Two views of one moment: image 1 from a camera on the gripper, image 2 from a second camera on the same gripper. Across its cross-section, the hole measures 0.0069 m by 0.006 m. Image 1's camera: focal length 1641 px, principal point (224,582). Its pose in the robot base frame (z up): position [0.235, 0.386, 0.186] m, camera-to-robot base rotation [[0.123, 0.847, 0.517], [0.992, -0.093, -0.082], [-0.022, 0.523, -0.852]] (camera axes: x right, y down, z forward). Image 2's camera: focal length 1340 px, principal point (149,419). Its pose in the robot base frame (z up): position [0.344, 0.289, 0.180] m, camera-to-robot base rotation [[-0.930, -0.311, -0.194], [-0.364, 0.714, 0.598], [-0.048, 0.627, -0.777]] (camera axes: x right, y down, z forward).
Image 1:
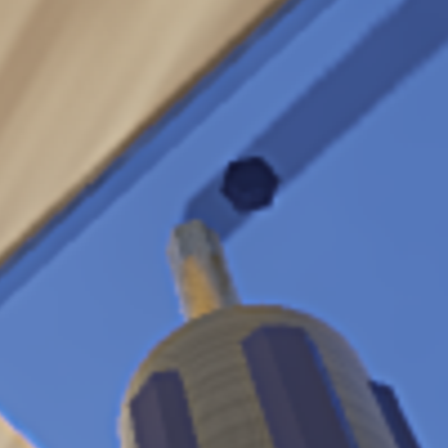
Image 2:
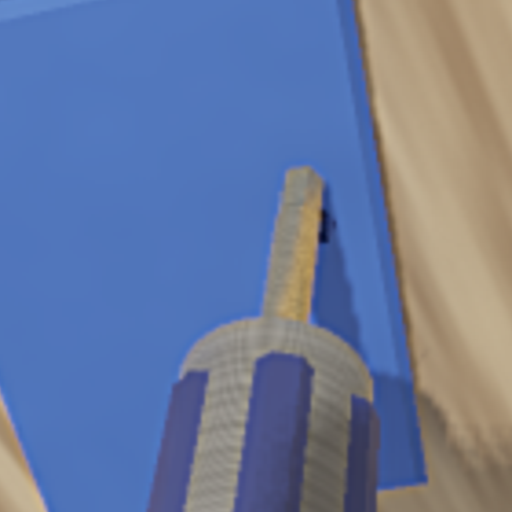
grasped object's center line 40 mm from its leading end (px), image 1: (244,410)
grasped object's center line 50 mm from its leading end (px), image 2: (269,436)
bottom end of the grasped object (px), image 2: (302,181)
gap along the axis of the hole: 1.9 mm

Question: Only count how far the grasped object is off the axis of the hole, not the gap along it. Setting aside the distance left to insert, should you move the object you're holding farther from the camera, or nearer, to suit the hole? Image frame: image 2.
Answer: Farther

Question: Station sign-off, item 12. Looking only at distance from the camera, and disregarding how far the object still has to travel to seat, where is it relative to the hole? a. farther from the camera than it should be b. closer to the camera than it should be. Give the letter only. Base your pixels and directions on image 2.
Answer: b
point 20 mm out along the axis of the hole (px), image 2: (320,304)
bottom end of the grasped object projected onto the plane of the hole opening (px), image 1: (192,237)
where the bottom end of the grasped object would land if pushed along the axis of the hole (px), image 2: (302,174)

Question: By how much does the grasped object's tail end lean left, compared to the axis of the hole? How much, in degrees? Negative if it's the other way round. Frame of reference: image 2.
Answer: 7

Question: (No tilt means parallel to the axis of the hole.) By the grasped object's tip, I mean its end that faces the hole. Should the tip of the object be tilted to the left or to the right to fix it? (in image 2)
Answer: The tip should be tilted to the left.
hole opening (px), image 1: (250,185)
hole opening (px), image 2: (313,227)

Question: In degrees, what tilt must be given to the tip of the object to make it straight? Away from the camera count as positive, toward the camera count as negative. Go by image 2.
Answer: +6°

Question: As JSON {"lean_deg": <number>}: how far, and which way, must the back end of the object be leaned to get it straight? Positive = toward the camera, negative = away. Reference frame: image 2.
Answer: {"lean_deg": 6}
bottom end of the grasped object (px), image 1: (192,242)

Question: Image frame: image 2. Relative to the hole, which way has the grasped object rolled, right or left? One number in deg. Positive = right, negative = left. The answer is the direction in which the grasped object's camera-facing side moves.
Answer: -3

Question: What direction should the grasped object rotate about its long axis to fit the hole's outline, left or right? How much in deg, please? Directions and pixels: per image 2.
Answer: right, 3 degrees

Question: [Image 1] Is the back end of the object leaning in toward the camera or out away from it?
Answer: away

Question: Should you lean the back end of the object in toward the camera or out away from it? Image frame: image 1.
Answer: toward
